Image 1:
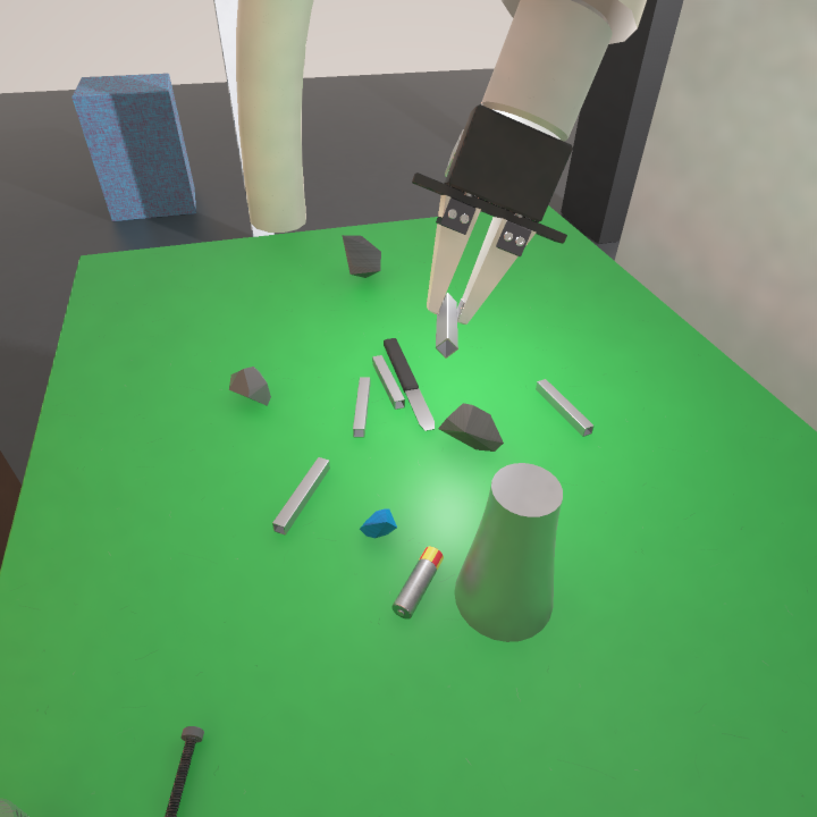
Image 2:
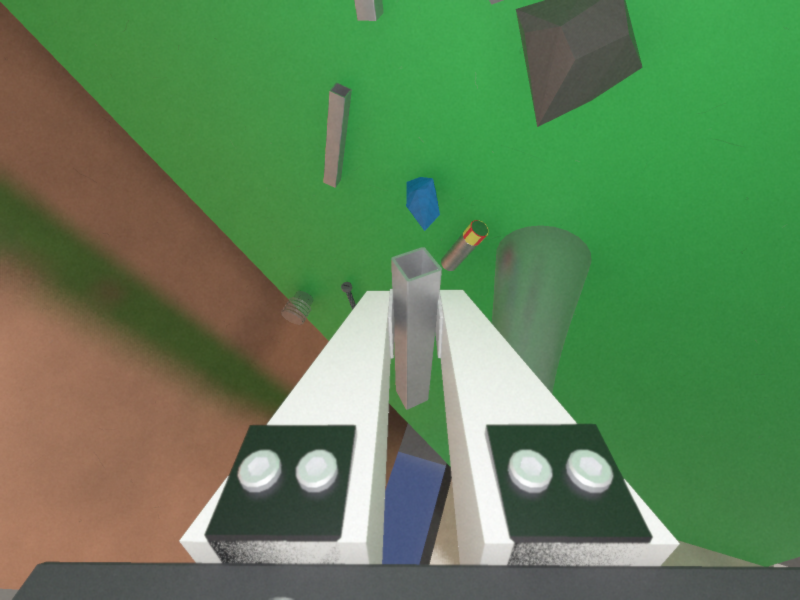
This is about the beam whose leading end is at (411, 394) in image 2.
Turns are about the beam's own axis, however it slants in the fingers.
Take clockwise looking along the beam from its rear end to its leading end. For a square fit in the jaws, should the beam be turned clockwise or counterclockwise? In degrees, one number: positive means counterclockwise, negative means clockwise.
-26
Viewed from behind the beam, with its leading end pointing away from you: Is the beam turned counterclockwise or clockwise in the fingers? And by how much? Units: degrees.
counterclockwise, 26°
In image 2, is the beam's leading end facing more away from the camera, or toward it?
away
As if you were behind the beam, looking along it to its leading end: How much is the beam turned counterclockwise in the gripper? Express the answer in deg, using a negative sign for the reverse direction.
26
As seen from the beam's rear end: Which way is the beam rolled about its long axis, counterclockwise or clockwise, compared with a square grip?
counterclockwise
